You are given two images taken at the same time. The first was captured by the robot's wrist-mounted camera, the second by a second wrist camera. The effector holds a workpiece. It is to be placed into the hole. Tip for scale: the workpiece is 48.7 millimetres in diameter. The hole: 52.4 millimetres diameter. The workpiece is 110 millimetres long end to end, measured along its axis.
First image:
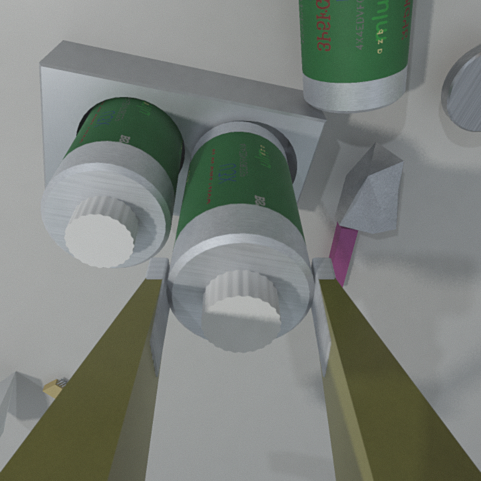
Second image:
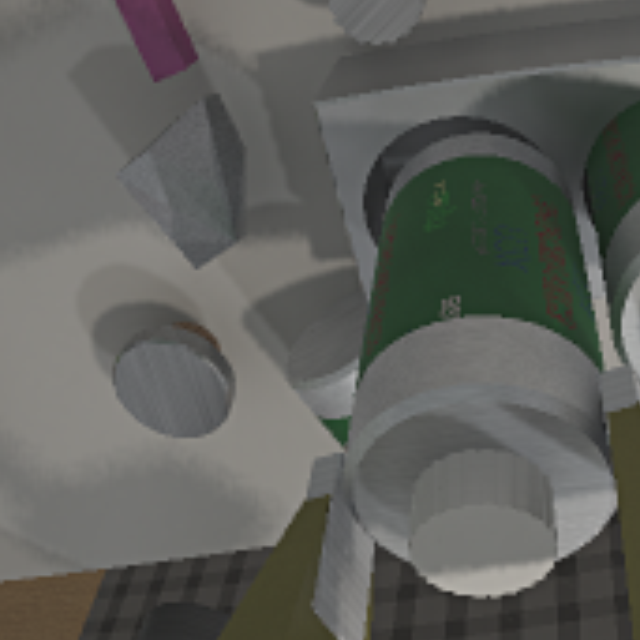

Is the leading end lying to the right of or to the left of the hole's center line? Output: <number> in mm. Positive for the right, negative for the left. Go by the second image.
4.6
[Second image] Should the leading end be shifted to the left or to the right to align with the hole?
Left
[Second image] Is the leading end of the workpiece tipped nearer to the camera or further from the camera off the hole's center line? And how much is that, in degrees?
1.4 deg nearer
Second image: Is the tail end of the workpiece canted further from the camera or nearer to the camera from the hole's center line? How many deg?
1.4 deg further
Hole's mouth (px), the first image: [246, 169]
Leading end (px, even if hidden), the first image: [238, 166]
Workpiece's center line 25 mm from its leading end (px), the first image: [238, 190]
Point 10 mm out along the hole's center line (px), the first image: [247, 179]
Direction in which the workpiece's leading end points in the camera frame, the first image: [-0.01, -0.57, 0.82]
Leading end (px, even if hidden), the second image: [479, 215]
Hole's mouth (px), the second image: [462, 209]
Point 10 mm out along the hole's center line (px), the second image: [460, 227]
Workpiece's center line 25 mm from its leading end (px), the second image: [480, 266]
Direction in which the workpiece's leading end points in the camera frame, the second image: [-0.01, -0.64, 0.77]
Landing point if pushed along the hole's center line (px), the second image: [480, 213]
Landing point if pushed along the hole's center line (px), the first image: [238, 165]
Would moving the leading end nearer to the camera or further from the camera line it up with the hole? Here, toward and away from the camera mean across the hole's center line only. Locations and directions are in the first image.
Further
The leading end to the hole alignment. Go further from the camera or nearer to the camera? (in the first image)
Further
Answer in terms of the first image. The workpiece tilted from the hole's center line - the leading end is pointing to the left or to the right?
Right
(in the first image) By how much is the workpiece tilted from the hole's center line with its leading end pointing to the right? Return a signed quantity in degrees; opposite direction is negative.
1.5
